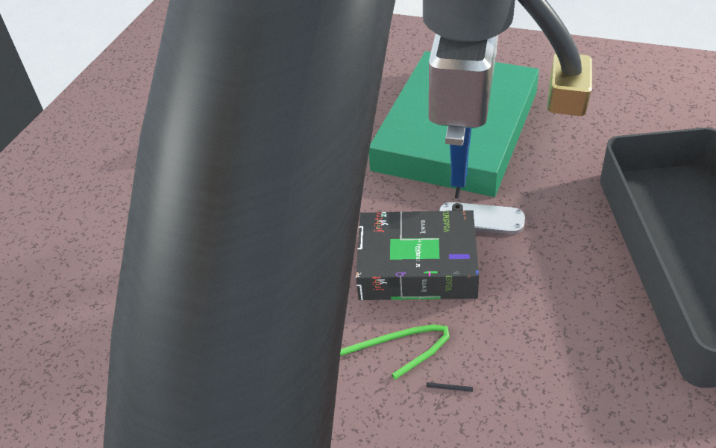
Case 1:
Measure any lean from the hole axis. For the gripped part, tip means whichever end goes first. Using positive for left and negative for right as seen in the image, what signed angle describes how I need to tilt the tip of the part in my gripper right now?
-7°
